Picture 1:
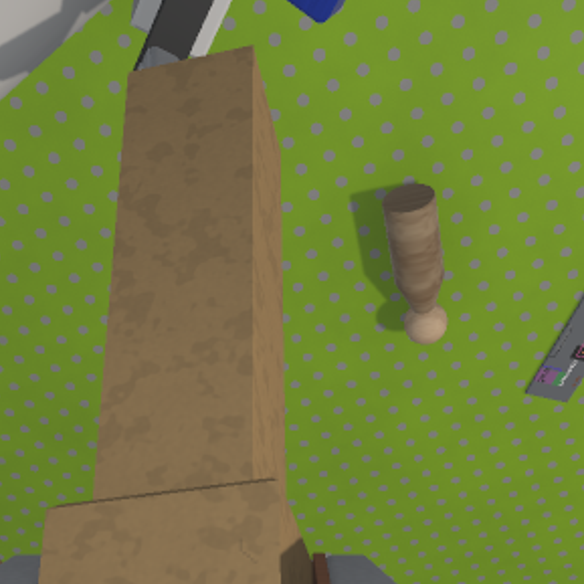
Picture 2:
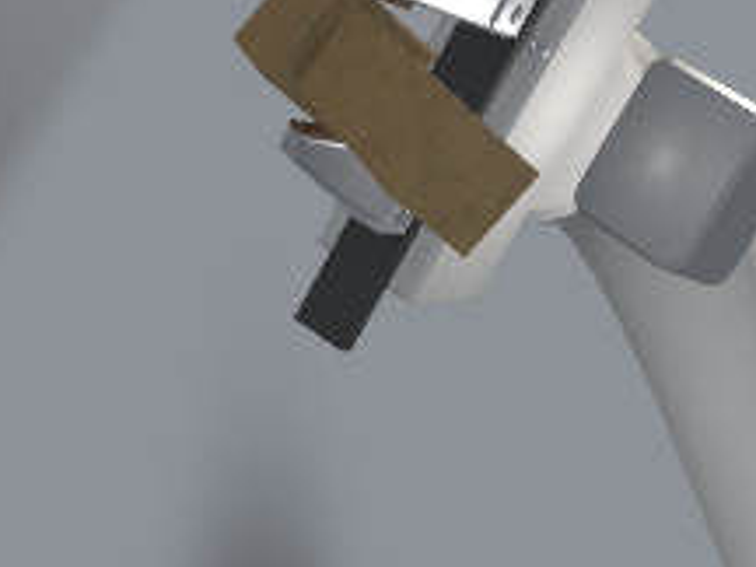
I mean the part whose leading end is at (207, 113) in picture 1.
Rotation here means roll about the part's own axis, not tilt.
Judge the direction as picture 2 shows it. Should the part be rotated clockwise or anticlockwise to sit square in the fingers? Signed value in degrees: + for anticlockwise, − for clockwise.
+13.3

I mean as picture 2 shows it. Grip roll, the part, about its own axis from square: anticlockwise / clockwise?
Clockwise

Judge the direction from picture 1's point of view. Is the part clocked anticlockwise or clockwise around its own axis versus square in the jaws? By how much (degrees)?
13.3 deg anticlockwise
